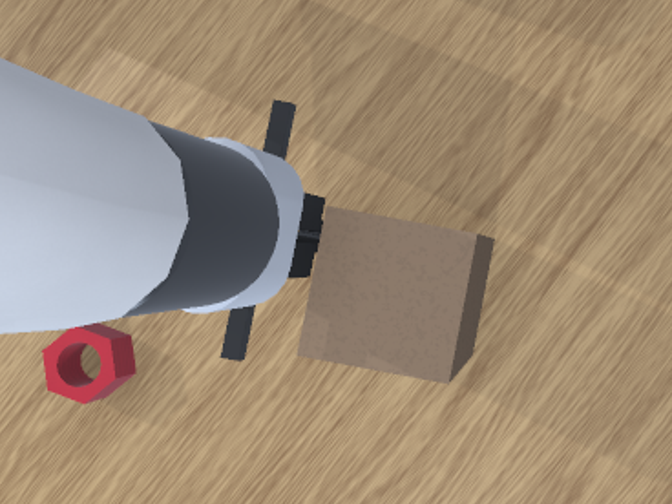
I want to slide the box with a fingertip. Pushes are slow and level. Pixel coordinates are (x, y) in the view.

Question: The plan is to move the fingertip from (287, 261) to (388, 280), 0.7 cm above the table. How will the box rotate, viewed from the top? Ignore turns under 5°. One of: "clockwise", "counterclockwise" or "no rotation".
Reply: no rotation
